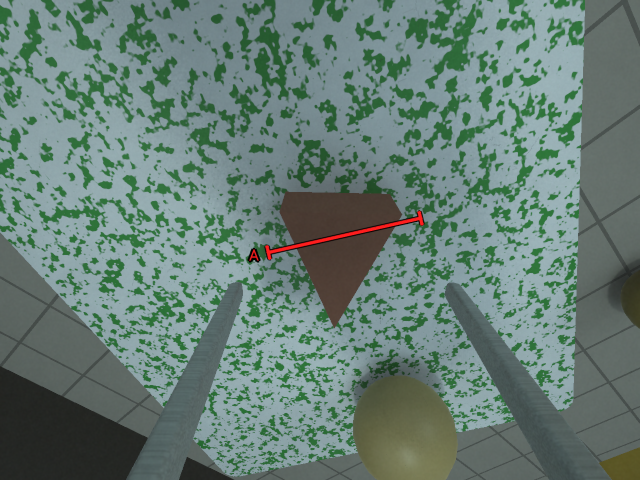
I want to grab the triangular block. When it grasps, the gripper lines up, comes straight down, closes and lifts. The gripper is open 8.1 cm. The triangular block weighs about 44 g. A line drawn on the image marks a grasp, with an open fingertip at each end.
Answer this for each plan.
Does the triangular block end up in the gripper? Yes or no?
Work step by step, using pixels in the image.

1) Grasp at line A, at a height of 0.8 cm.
Open fingertips: [268, 252] and [420, 218]
Way in: clear.
The fingers overlap it by 1.9 cm from their tips.
Width at the pads: 4.0 cm
Once gripped, the pads press on it about 20° from head-on.
Weight: about 44 g
Center of mass: [336, 243], 0.3 cm horizontally from the middle of where it's gripped
The pads can hold that.
Answer: Yes
